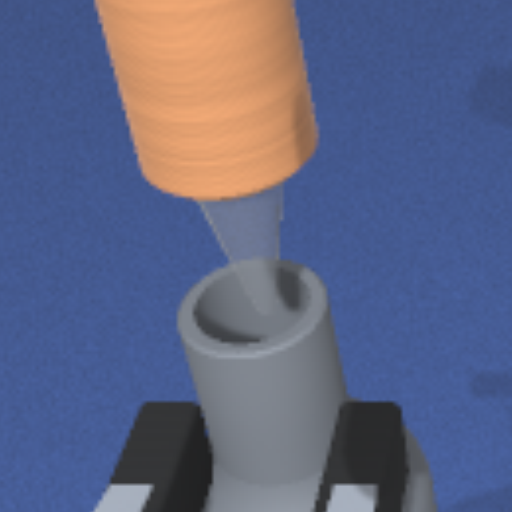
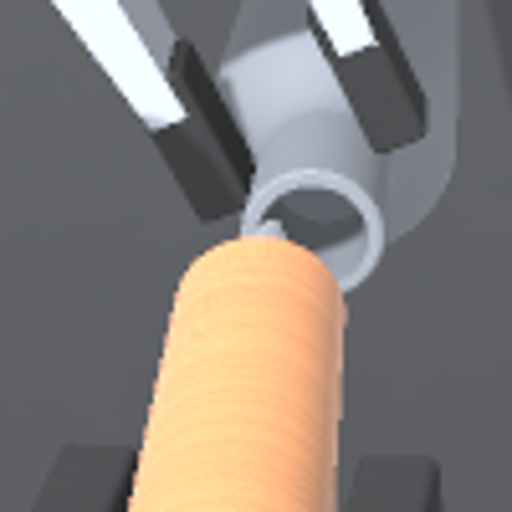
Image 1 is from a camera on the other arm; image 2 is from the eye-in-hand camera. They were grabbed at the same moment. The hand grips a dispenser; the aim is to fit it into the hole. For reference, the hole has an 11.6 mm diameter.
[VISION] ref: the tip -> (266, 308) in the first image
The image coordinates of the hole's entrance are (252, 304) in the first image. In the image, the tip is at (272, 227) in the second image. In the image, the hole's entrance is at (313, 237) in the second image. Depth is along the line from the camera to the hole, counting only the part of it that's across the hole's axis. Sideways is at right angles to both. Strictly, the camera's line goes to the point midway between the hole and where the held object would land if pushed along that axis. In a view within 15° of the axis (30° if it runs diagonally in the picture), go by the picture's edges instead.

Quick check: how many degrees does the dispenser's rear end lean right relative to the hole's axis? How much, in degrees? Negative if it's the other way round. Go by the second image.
2
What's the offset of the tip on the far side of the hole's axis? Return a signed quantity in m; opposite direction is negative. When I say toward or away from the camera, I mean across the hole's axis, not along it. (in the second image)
-0.001
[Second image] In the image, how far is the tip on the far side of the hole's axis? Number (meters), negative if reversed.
-0.001
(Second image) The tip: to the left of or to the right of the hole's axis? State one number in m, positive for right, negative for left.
-0.004
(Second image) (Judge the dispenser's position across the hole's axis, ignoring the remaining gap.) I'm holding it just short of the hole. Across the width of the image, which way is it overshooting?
To the left.
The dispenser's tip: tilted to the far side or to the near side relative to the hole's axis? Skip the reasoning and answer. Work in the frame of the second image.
Near side
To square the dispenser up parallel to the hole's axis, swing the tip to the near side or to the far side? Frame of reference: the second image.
Far side
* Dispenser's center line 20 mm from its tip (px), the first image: (228, 139)
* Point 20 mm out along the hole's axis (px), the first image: (213, 145)
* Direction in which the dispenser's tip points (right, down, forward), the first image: [0.02, 0.80, 0.60]
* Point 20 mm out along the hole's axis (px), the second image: (298, 317)
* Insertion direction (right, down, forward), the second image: [-0.13, -0.38, 0.91]
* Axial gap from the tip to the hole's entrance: 0.003 m
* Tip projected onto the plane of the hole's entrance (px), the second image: (274, 216)
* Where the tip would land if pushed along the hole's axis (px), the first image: (271, 329)
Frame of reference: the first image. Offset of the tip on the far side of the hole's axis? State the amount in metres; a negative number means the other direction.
-0.004
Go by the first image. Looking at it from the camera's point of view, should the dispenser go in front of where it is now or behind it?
behind
